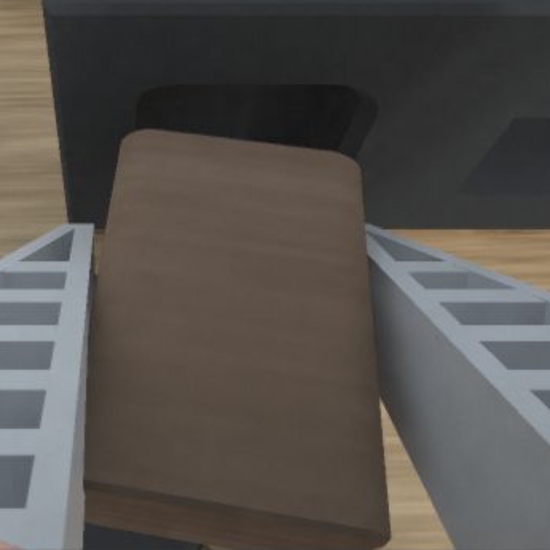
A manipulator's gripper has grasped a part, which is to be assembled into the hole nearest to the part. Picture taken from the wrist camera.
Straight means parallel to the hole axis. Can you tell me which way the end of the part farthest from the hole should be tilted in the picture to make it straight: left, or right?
Right
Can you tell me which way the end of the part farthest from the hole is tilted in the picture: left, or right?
Left
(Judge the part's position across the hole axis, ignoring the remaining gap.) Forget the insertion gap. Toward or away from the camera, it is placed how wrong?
Too much toward the camera
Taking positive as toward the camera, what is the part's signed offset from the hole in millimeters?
+5.8 mm
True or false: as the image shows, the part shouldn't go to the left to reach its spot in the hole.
True
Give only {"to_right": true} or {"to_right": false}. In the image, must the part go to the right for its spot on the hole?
{"to_right": true}
